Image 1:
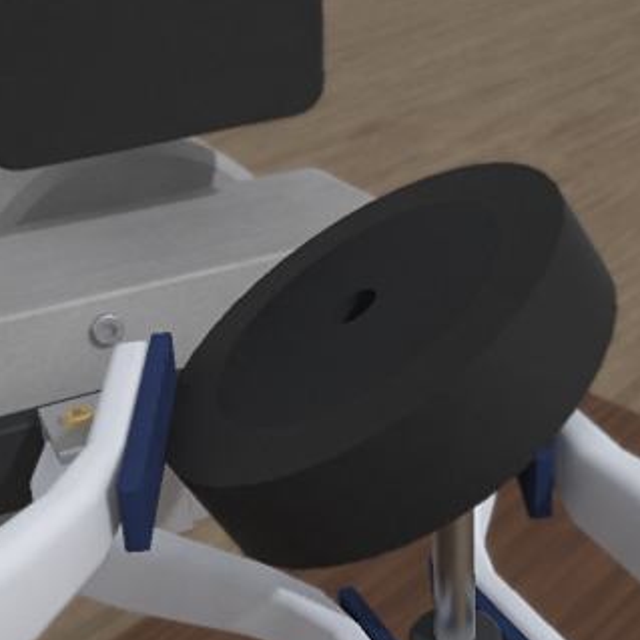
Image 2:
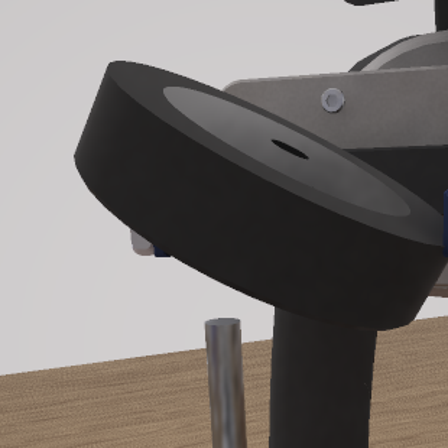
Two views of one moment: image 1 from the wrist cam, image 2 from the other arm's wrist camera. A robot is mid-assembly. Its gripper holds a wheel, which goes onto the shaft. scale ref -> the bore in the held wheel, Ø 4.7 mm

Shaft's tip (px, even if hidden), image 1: (452, 470)
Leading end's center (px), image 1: (414, 390)
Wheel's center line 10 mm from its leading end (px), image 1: (357, 310)
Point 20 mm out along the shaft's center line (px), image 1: (448, 287)
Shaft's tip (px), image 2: (222, 321)
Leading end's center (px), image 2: (249, 233)
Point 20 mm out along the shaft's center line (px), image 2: (212, 146)
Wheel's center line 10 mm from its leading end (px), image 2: (287, 153)
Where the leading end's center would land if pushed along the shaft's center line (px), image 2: (253, 320)
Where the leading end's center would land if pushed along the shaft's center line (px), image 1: (417, 481)
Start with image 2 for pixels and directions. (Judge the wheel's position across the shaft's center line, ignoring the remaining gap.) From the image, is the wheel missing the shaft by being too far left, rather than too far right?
No
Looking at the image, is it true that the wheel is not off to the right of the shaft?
No
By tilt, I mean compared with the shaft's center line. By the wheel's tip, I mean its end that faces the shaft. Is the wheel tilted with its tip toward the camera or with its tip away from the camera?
It's tilted 12° with its tip away from the camera.
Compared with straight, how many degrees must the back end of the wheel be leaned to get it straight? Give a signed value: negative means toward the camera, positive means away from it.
+12°
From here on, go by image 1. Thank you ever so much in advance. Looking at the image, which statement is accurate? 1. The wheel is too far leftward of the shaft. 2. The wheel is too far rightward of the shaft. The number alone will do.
1
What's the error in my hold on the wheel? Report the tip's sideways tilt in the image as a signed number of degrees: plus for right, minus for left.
29°
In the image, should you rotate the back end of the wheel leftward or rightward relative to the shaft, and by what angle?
Rightward, 29°
